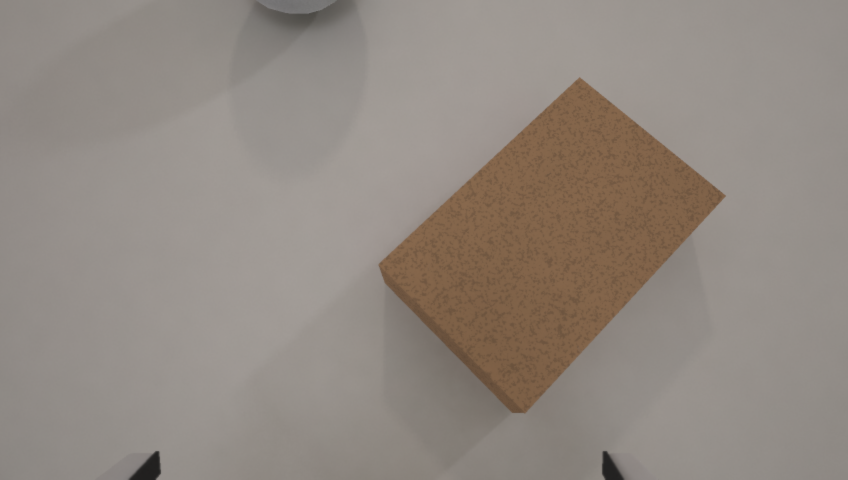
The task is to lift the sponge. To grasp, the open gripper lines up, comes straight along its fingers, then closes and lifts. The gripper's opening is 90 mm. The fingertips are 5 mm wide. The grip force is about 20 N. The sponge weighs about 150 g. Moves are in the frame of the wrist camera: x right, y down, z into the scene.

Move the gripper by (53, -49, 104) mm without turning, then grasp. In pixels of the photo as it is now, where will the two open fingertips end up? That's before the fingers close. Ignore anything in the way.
(422, 231) and (652, 230)

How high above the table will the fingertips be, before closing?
-2 mm

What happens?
A finger hits the sponge on the way in.

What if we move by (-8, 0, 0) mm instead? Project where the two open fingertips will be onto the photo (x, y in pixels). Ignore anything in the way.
(120, 462) and (561, 462)

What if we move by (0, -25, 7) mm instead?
(175, 336) and (592, 335)

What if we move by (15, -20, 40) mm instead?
(284, 331) and (609, 331)

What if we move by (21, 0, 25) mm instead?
(294, 421) and (656, 421)
